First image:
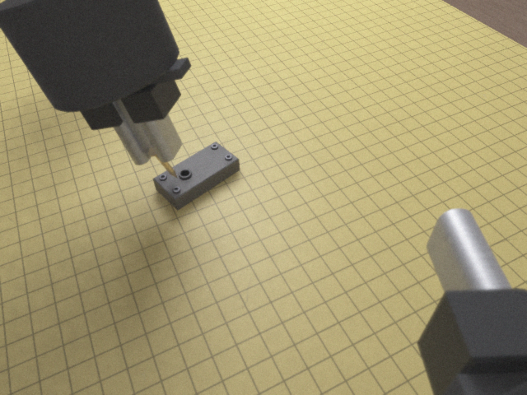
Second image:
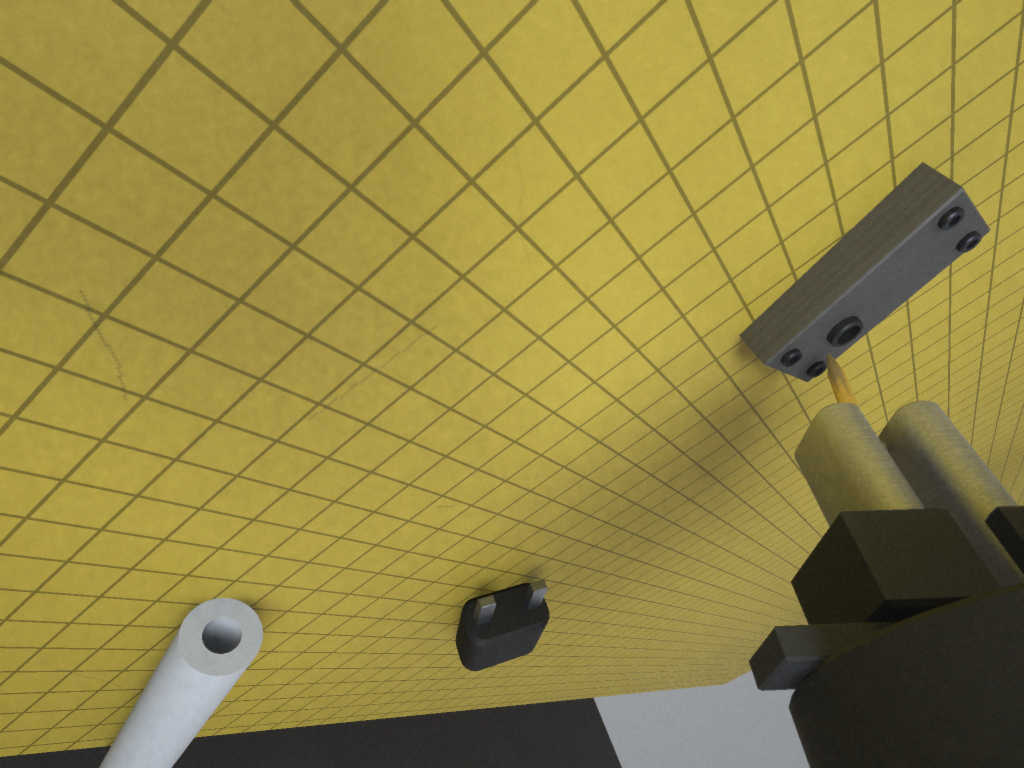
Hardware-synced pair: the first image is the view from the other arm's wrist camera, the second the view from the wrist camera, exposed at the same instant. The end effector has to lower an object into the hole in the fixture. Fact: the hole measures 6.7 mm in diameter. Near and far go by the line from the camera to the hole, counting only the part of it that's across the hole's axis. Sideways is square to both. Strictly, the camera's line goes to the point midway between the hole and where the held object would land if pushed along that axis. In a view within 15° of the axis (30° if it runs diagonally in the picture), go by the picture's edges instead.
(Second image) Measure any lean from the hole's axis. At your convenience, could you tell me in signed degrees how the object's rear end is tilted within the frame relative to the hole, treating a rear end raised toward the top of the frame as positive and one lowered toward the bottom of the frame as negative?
-18°

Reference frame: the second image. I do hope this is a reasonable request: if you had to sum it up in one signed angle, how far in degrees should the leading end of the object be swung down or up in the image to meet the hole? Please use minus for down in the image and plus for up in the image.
-18°

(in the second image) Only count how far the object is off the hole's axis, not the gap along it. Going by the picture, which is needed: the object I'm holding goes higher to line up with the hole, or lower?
higher

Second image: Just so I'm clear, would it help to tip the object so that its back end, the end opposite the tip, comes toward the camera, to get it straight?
No

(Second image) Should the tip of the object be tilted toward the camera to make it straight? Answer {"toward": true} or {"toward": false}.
{"toward": true}
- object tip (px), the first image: [177, 177]
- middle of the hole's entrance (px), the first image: [184, 173]
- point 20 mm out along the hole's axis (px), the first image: [180, 152]
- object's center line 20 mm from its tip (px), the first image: [162, 160]
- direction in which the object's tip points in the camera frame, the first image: [0.35, 0.57, 0.74]
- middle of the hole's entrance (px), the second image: [848, 335]
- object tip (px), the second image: [828, 353]
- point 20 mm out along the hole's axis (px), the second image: [904, 388]
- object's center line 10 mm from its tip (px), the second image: [840, 384]
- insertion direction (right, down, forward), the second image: [-0.34, -0.72, 0.60]
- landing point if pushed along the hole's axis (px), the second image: [827, 353]
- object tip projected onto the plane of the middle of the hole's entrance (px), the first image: [177, 178]

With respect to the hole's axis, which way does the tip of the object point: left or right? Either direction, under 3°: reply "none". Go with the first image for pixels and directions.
right

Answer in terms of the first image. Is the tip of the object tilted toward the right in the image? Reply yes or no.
yes
